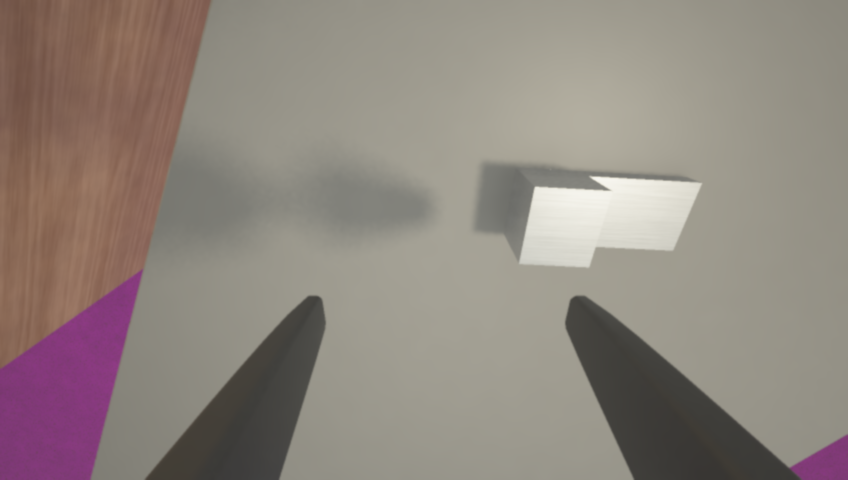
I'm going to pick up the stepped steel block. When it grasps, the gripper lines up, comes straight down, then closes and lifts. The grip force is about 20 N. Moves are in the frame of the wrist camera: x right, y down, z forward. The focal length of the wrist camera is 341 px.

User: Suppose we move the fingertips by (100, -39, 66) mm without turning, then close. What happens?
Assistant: A finger hits the stepped steel block on the way in.

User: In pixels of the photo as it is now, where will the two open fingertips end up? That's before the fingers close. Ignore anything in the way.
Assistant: (520, 224) and (686, 224)

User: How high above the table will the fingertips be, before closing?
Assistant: 27 mm
